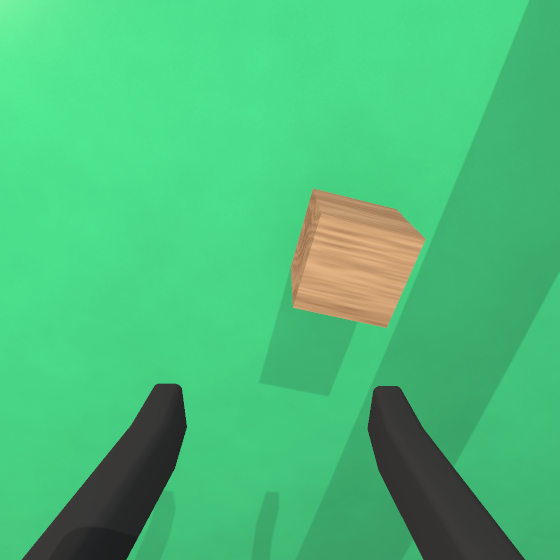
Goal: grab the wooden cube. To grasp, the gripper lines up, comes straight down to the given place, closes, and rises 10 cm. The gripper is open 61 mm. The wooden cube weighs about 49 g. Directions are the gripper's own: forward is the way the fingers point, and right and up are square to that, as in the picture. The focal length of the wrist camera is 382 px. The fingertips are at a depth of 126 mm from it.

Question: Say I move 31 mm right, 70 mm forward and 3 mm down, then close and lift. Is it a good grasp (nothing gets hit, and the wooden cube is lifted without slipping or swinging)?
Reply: No
